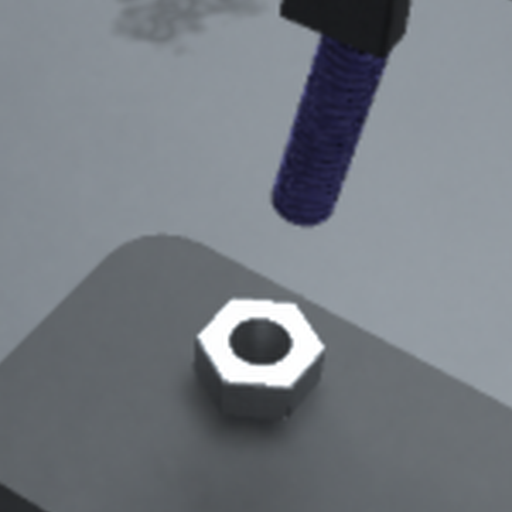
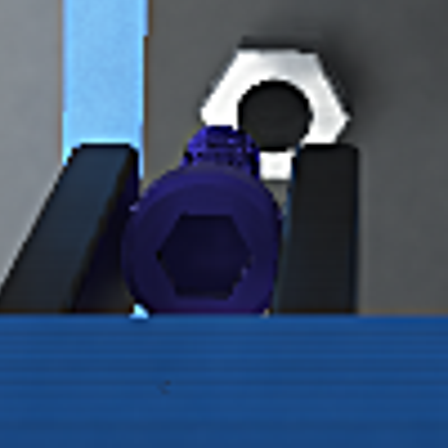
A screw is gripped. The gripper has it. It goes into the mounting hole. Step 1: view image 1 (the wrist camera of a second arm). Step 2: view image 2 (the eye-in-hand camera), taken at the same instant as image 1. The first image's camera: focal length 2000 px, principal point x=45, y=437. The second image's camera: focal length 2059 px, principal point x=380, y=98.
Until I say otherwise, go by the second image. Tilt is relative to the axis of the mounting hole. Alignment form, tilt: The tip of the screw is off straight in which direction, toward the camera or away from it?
The tip is off straight by 9.4° away from the camera.

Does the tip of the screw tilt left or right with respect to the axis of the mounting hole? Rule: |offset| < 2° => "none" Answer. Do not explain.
none

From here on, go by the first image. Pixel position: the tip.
x=302, y=202

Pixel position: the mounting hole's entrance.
x=260, y=341

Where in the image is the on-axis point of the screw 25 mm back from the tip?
x=348, y=65

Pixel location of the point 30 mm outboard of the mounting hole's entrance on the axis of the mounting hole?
x=280, y=175

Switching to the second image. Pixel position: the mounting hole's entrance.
x=274, y=116

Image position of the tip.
x=222, y=162

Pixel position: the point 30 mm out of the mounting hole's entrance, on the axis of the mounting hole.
x=258, y=198

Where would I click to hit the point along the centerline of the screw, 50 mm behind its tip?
x=206, y=248

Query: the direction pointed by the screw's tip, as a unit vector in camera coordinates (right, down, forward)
[-0.05, -0.10, 0.99]

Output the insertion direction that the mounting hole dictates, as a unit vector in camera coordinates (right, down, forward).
[0.00, -0.25, 0.97]

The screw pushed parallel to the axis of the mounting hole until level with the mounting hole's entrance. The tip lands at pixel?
x=238, y=103

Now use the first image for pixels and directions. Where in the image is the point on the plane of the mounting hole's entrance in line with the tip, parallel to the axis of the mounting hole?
x=285, y=327
